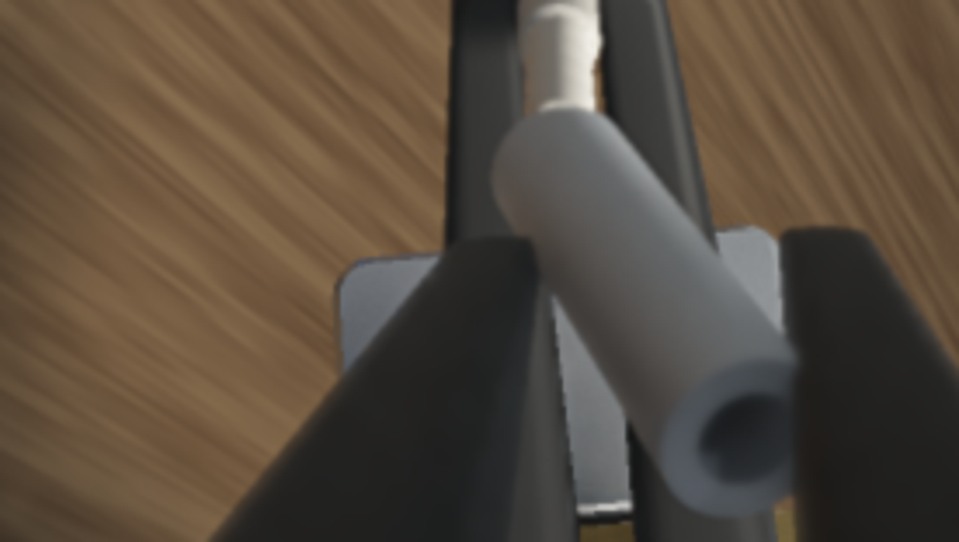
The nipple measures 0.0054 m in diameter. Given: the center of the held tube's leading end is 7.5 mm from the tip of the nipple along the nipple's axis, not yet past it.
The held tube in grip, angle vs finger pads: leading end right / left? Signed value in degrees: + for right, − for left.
-20
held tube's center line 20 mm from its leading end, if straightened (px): (561, 300)
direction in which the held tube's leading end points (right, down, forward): [-0.33, -0.44, 0.83]
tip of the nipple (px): (559, 128)
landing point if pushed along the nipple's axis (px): (557, 128)
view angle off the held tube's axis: 28 degrees
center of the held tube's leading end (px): (558, 169)
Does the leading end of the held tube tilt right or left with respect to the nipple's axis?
left
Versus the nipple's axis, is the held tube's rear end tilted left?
no
